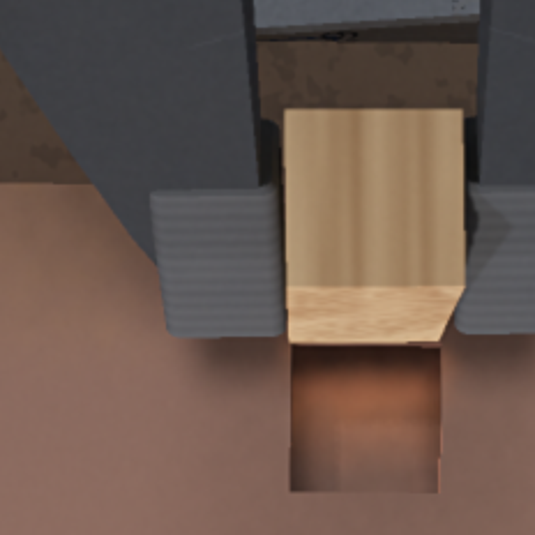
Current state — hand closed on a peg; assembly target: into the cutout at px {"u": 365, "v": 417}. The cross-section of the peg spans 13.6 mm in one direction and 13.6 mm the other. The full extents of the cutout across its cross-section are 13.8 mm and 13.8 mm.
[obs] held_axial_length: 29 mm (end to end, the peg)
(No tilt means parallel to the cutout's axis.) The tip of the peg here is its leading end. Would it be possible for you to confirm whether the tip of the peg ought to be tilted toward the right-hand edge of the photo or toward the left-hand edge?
It ought to be tilted toward the right-hand edge.
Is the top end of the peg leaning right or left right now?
Right
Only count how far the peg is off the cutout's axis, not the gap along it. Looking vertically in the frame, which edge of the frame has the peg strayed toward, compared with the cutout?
The top edge
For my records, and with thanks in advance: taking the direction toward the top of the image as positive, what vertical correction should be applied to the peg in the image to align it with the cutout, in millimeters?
-13.6 mm
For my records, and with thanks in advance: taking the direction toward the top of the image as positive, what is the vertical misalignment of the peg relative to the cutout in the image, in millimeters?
+13.6 mm
